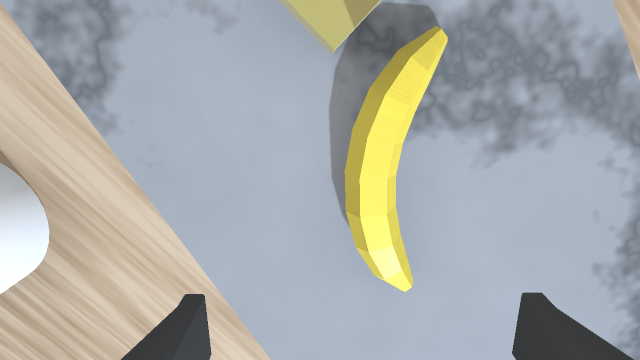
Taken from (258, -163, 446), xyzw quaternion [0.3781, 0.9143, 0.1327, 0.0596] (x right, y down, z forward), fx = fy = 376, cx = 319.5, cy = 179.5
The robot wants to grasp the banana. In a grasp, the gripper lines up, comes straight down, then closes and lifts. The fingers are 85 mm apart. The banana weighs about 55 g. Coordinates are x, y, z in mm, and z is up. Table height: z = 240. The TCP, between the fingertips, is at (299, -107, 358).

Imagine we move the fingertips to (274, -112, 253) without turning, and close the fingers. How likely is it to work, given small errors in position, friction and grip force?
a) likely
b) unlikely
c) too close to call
c
